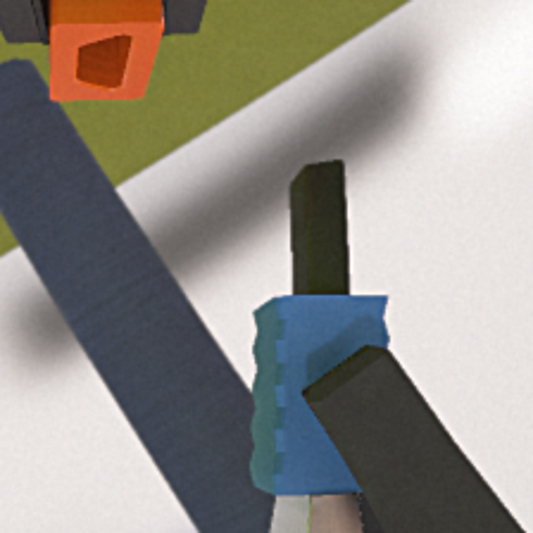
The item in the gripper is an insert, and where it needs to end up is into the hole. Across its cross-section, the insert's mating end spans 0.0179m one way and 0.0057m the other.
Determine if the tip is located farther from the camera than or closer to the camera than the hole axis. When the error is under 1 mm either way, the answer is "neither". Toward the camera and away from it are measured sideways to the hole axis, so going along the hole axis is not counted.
Farther
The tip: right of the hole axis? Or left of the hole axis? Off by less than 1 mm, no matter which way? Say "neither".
Right
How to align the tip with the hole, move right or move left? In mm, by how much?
Left, 31 mm
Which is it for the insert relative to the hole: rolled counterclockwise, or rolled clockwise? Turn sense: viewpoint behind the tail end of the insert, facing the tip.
Counterclockwise
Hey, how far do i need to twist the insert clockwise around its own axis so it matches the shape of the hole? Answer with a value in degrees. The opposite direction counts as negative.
4
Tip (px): [312, 175]
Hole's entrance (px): [102, 65]
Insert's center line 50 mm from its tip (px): [315, 494]
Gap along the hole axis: 18 mm
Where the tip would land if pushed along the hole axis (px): [298, 74]
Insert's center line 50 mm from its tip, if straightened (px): [340, 492]
